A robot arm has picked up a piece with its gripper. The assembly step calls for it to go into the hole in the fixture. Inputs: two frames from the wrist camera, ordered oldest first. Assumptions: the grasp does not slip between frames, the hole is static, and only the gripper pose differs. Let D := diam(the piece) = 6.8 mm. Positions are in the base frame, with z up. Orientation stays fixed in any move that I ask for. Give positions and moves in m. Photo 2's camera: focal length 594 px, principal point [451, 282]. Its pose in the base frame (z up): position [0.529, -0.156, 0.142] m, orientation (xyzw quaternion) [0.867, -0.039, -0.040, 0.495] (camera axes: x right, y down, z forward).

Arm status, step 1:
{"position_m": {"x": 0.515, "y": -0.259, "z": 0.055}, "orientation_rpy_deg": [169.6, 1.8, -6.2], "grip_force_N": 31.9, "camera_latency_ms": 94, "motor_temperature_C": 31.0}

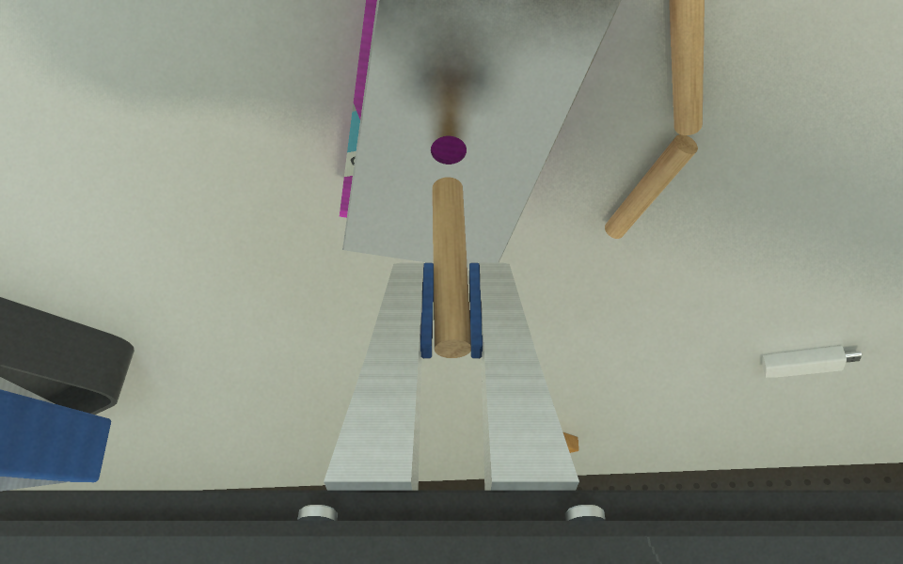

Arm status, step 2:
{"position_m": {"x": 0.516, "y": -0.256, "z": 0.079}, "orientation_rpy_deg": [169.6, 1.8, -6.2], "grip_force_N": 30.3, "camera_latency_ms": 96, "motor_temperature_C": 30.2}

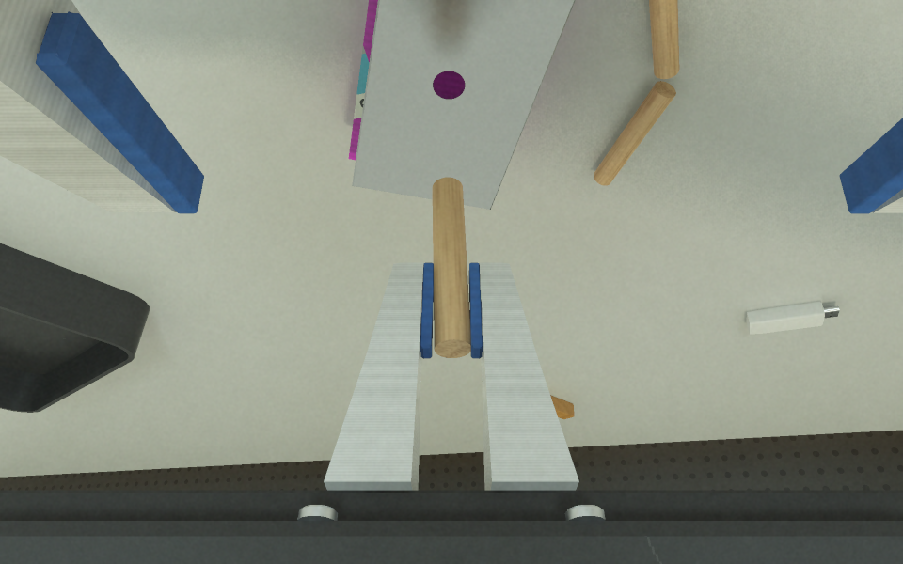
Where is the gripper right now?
{"x": 0.516, "y": -0.256, "z": 0.079}
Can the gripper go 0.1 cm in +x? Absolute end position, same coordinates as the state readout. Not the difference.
{"x": 0.517, "y": -0.256, "z": 0.079}
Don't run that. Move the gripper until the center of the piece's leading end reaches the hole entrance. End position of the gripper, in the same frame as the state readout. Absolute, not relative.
{"x": 0.515, "y": -0.255, "z": 0.047}
